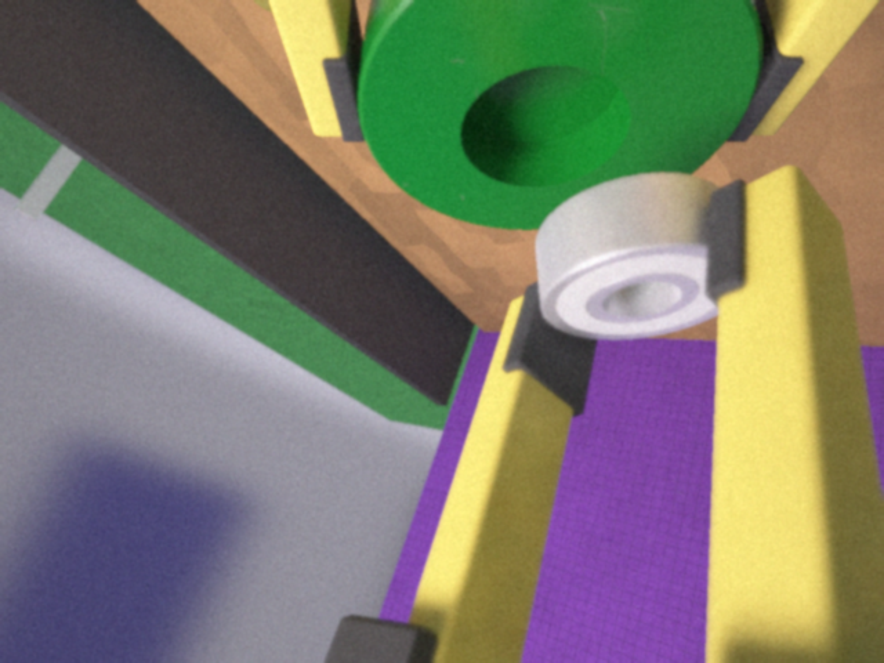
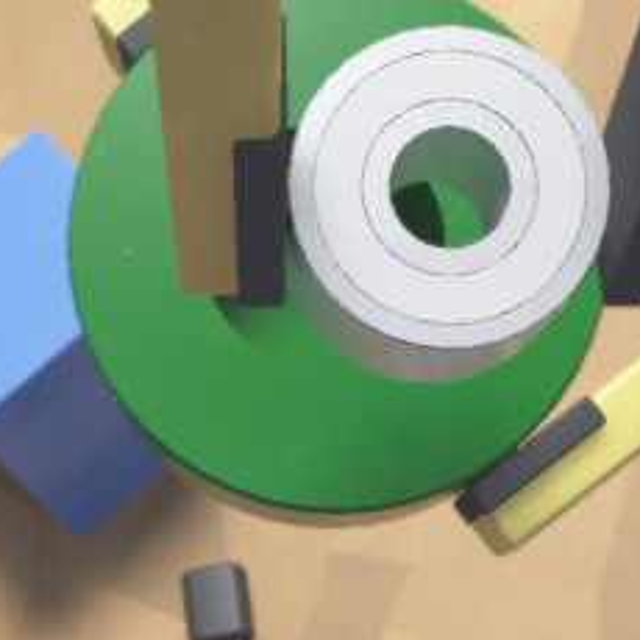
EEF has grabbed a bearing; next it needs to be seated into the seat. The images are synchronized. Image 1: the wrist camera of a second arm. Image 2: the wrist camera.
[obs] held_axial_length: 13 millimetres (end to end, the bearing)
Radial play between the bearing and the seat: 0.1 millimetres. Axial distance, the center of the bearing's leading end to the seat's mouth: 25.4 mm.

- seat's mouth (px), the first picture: (543, 134)
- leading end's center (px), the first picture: (630, 236)
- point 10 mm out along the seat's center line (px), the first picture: (546, 175)
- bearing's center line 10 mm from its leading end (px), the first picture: (638, 286)
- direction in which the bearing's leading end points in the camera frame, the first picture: [0.00, -0.91, 0.42]
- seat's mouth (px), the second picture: (323, 245)
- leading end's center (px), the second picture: (427, 236)
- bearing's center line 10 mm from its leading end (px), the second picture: (444, 198)
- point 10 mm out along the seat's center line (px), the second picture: (326, 214)
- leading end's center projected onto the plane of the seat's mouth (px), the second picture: (400, 310)
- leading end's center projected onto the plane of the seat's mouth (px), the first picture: (614, 124)
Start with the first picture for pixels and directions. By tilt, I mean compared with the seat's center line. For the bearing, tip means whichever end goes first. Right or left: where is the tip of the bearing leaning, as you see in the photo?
left
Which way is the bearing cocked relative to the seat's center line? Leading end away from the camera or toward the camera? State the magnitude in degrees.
1° away
